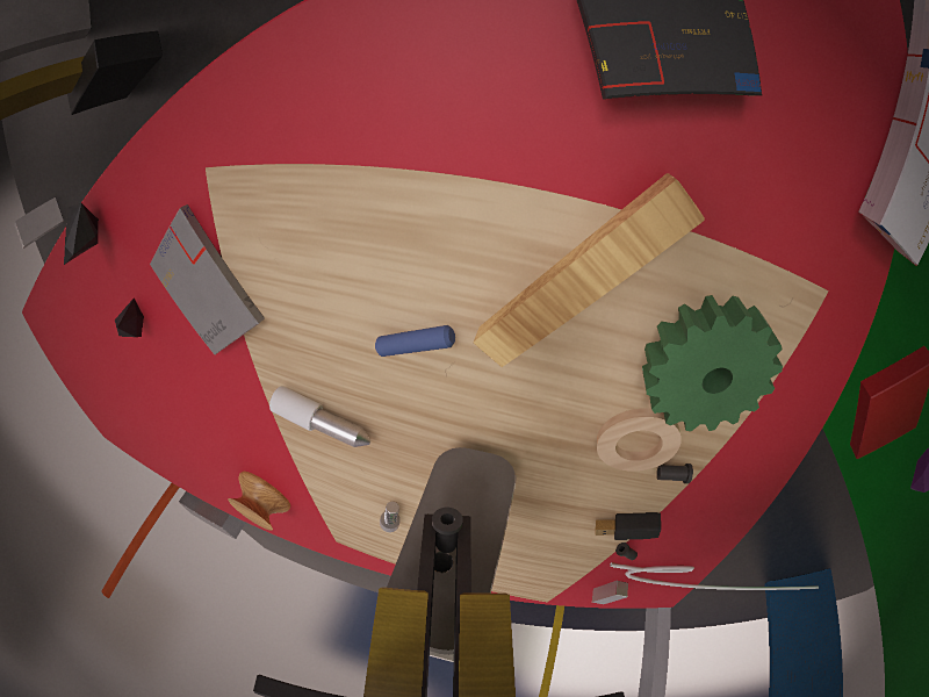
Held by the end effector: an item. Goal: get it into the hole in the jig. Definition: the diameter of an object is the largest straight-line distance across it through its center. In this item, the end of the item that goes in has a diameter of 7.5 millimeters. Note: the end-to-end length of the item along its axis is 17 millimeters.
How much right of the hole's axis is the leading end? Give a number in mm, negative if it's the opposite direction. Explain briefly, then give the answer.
Leading end at (446, 544), hole at (441, 562)
Gap along the axis ≈ 11.5 mm
Pushed straight in, it lands at (446, 554)
Its miss has a component of 5.2 px right
Scale that way ≈ 2.62 px/mm
Offset = 5.2 / 2.62 = 2.0 mm
Final answer: +2.0
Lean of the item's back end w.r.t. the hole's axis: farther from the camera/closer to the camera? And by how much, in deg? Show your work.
Leading end at (446, 544)
10 mm back along its center line: (447, 529)
If it were straight, that would be at (446, 534)
The difference has a component of 4.6 px farther from the camera
At about 2.64 px/mm, that's 4.6 / 2.64 = 1.7 mm
Its back end leans asin(1.7 / 10) = 10° that way, so its leading end points closer to the camera
Final answer: farther, 10 deg
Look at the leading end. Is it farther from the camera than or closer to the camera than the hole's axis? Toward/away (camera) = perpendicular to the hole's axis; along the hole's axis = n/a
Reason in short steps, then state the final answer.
Leading end at (446, 544), hole at (441, 562)
Gap along the axis ≈ 11.5 mm
Pushed straight in, it lands at (446, 554)
Its miss has a component of 7.5 px farther from the camera
Scale that way ≈ 2.36 px/mm
Offset = 7.5 / 2.36 = 3.2 mm
Final answer: farther
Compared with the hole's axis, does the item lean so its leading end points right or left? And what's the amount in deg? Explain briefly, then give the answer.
Leading end at (446, 544)
10 mm back along its center line: (447, 529)
If it were straight, that would be at (446, 534)
The difference has a component of 1.1 px right
At about 2.97 px/mm, that's 1.1 / 2.97 = 0.4 mm
Its back end leans asin(0.4 / 10) = 2° that way, so its leading end points left
Final answer: left, 2 deg
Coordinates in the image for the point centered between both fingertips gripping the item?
(447, 523)
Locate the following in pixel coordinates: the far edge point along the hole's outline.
(441, 552)
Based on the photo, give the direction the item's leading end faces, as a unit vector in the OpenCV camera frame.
[-0.06, 0.88, 0.48]
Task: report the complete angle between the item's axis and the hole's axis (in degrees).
10 deg
